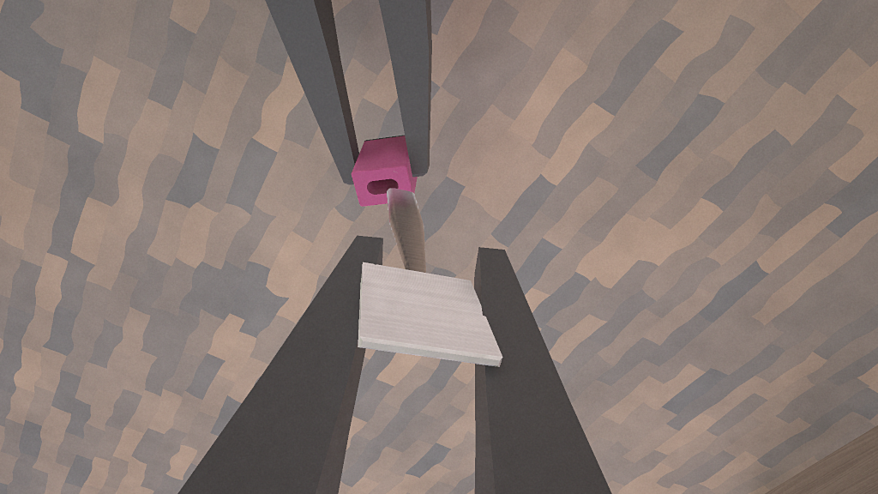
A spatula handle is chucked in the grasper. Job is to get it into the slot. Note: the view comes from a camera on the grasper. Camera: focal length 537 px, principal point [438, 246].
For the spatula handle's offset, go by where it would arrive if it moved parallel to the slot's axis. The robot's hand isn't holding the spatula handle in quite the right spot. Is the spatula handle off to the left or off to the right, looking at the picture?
It's off to the right.
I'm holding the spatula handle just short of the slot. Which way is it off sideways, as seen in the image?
Right.
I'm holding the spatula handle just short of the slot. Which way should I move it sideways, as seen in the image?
Left.
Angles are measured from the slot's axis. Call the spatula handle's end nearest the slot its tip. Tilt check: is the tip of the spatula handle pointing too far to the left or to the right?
left
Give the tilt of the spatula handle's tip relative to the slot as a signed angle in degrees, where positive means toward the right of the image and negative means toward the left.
-5°
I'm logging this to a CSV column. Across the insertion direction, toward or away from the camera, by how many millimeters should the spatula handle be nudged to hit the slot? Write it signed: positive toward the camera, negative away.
-12.5
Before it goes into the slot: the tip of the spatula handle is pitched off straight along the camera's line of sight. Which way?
Away from the lens
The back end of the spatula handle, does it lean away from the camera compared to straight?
No
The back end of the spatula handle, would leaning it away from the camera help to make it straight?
Yes
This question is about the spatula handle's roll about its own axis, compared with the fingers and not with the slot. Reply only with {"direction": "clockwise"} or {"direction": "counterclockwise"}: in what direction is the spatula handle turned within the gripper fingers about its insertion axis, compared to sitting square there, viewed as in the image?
{"direction": "clockwise"}
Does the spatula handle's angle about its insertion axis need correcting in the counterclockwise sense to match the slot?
Yes.
